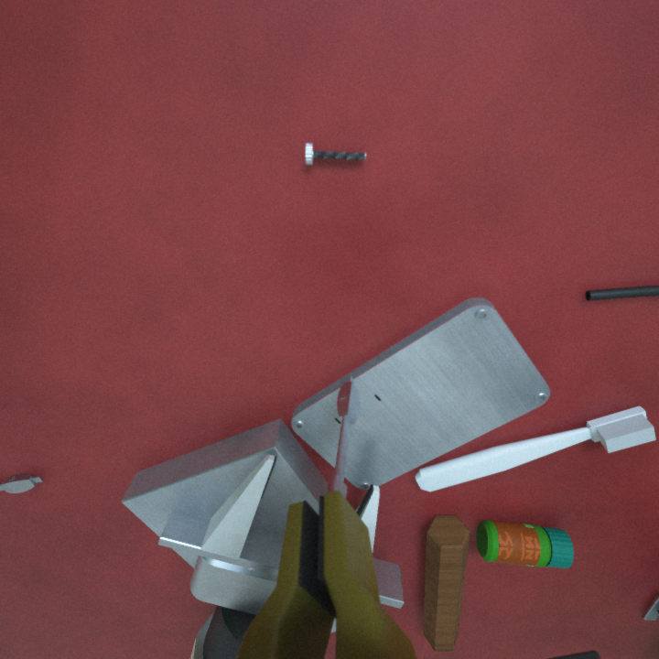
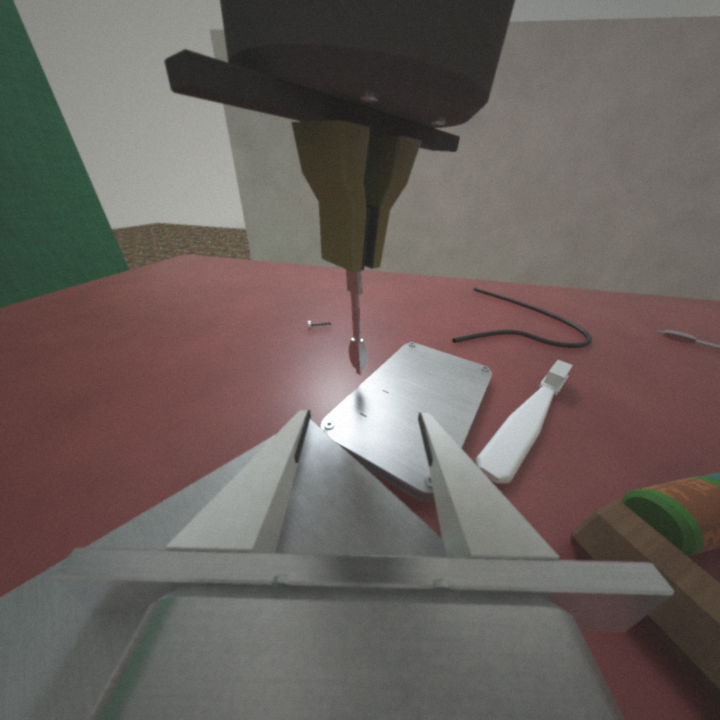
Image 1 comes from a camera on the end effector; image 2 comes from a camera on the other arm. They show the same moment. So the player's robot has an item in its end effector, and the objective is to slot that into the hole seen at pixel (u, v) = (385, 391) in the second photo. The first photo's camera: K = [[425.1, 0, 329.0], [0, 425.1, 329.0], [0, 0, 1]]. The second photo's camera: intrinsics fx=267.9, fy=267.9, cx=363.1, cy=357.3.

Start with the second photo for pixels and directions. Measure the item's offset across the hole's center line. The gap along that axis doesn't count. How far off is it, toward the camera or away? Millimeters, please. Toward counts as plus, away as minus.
-8.7 mm
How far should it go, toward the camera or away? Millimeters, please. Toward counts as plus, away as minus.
+8.7 mm
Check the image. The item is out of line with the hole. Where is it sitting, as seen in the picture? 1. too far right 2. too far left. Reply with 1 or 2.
2
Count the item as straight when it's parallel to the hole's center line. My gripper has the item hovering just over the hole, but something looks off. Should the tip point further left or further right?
Further left.
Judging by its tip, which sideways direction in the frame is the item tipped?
Right
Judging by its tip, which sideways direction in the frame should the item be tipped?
Left
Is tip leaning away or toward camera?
away
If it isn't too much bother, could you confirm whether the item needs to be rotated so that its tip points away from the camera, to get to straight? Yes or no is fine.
No
